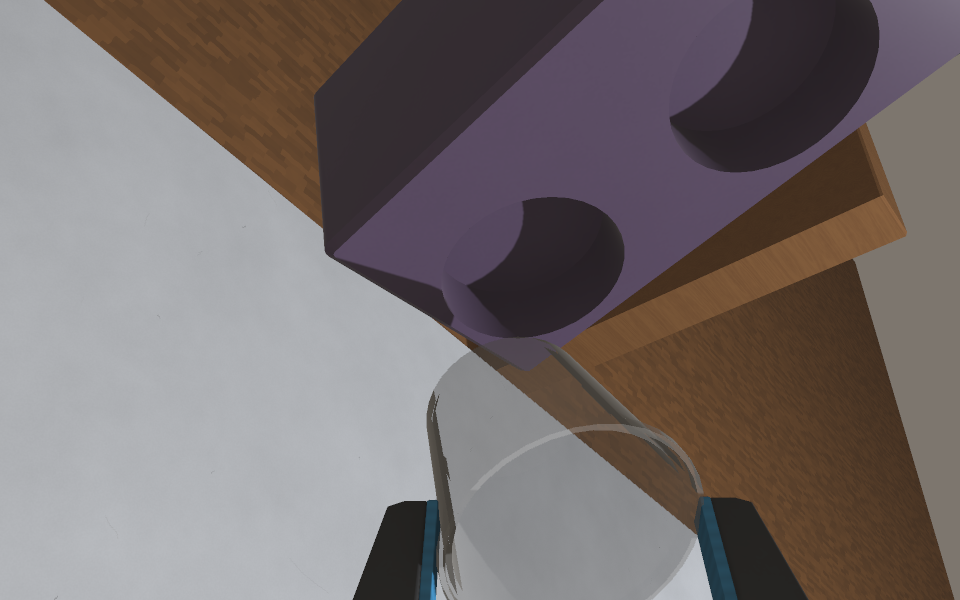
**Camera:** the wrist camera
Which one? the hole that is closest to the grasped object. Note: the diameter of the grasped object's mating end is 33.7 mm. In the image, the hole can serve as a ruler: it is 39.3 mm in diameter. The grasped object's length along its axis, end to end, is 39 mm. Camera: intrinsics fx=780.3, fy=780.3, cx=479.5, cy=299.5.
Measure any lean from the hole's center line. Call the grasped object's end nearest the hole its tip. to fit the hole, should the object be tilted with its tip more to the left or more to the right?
right
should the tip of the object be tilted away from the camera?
no
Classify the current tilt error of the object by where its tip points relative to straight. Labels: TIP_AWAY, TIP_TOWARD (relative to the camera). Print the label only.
TIP_AWAY
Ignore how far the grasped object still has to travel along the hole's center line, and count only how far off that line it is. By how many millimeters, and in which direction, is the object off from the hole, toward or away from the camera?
13.7 mm away from the camera
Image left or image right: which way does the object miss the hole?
Image left
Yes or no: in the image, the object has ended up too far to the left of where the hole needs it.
Yes
